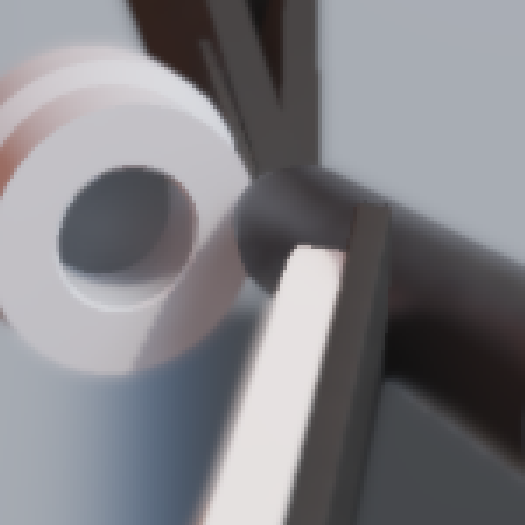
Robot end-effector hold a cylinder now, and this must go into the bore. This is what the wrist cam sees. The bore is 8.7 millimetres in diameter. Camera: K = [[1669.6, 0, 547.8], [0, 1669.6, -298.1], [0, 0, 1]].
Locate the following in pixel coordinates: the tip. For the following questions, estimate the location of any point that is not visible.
(276, 215)
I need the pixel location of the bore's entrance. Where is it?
(128, 237)
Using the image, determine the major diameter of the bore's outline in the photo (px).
145
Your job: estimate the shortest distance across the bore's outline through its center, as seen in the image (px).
129
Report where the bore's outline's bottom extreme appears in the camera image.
(126, 307)
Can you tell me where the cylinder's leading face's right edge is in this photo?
(318, 211)
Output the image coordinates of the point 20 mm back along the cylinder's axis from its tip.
(395, 288)
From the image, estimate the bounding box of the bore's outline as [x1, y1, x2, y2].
[58, 169, 195, 307]
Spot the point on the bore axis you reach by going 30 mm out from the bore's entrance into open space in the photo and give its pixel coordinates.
(226, 368)
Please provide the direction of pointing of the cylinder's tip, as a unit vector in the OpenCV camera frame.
[-0.48, 0.07, 0.88]
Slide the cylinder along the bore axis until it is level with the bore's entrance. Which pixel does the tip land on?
(274, 214)
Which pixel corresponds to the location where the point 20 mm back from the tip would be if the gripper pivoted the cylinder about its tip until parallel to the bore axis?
(362, 286)
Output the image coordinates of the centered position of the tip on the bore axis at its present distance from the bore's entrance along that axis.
(129, 239)
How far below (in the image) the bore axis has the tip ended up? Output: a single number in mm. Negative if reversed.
-0.7
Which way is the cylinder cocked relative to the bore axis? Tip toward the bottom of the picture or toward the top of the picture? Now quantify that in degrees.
1 deg up
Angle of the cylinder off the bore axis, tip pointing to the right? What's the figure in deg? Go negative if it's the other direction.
-6
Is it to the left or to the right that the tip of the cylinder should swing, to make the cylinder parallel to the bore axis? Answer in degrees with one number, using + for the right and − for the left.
6
